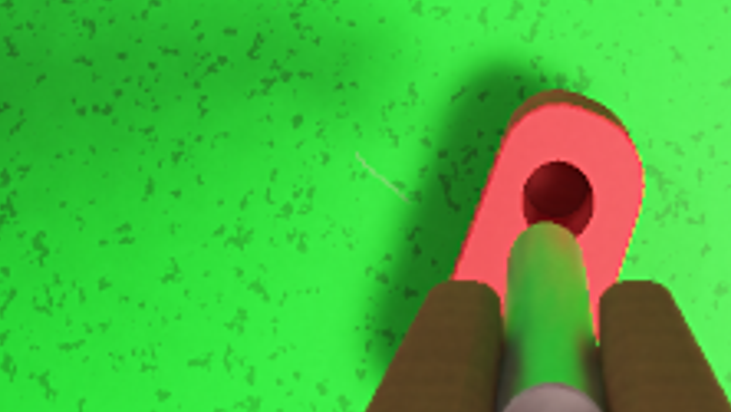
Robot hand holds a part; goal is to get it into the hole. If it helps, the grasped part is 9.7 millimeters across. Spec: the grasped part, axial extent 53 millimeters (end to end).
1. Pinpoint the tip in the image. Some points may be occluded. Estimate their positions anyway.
[545, 266]
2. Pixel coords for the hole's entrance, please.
[557, 201]
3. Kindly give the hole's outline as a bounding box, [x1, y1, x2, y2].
[521, 160, 594, 243]
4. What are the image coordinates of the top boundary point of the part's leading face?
[545, 222]
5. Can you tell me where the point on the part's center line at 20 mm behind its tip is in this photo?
[547, 318]
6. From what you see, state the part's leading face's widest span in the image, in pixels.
88
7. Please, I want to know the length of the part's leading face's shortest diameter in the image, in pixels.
77
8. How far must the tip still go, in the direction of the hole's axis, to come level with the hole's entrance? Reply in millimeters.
Can't tell exactly when looking along the axis: probably 29 to 51 mm. A side view would settle it.
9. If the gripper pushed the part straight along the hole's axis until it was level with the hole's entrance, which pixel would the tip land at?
[545, 208]
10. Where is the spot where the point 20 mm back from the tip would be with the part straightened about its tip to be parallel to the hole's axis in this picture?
[545, 312]
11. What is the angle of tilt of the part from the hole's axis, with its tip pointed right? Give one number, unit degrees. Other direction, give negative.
-1
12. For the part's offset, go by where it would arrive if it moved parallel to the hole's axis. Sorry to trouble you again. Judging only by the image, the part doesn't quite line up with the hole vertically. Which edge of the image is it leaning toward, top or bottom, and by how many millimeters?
Bottom, 0.9 mm
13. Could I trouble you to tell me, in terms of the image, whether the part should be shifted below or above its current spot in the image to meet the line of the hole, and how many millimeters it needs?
Above, 0.9 mm
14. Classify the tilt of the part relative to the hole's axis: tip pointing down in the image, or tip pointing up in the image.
Up
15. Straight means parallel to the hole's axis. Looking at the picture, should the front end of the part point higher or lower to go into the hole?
lower
